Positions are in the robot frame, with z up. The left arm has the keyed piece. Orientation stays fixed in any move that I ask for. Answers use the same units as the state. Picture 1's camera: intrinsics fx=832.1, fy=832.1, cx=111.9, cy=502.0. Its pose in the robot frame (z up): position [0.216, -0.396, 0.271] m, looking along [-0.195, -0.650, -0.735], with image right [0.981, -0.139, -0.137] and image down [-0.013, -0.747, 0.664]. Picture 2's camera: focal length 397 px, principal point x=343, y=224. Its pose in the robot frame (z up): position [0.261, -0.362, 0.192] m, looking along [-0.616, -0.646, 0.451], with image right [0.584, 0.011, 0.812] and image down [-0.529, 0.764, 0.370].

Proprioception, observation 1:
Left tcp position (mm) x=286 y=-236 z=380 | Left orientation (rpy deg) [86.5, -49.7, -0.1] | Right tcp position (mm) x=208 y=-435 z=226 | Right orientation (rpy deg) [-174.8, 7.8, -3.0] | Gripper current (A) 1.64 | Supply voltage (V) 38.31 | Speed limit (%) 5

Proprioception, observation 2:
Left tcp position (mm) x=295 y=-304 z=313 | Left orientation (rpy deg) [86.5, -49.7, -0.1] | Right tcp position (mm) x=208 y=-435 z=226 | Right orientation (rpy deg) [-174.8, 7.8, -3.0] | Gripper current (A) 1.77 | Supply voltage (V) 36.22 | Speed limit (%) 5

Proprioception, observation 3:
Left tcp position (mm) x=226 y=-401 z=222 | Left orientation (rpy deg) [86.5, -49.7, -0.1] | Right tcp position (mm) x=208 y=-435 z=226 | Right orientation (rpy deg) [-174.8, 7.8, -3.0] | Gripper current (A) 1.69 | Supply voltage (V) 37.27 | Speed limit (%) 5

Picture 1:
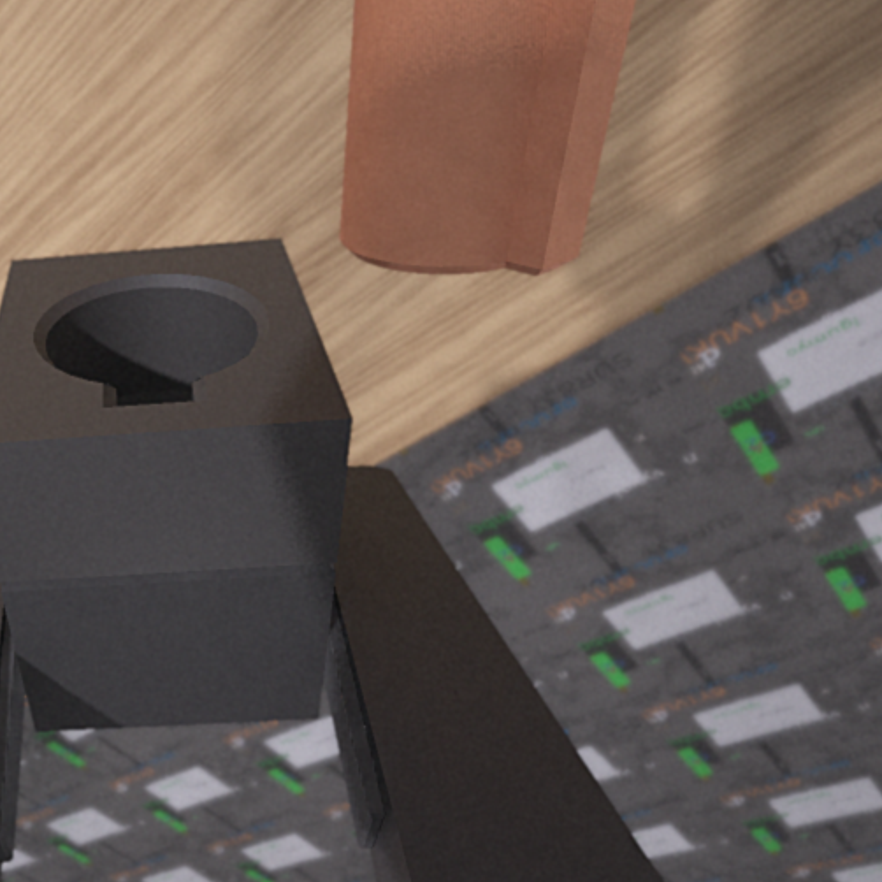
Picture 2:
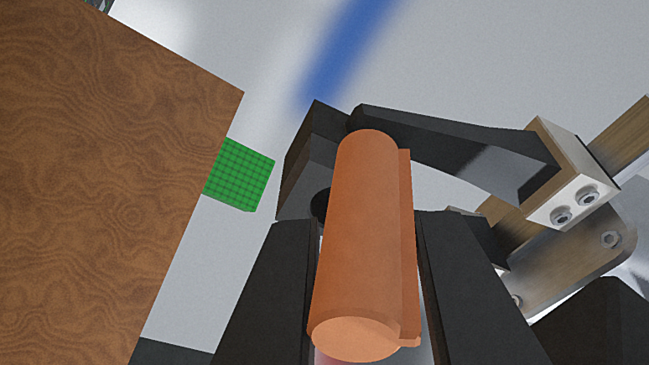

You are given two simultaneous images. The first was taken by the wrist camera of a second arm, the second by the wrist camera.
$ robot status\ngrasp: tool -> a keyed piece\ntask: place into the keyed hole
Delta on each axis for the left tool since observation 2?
x=-69 y=-97 z=-91
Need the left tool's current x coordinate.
226
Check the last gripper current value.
1.69 A
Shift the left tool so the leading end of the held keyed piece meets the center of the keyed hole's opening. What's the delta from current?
x=-16 y=-1 z=5
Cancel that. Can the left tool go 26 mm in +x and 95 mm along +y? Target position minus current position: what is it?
x=26 y=95 z=0
